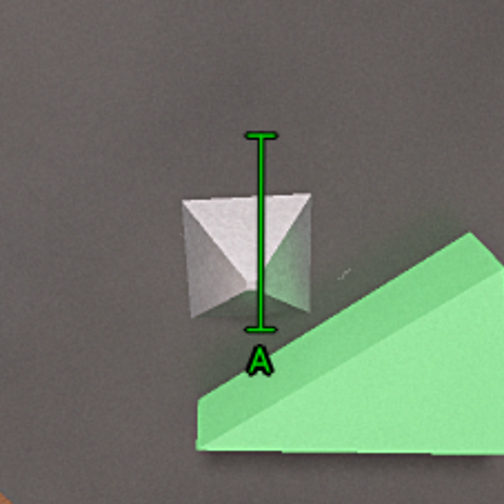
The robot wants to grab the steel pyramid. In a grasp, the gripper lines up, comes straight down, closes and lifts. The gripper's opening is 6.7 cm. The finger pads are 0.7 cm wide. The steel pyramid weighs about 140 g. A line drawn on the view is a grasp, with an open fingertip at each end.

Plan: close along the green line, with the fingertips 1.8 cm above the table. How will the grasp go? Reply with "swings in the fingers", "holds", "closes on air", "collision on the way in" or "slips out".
slips out
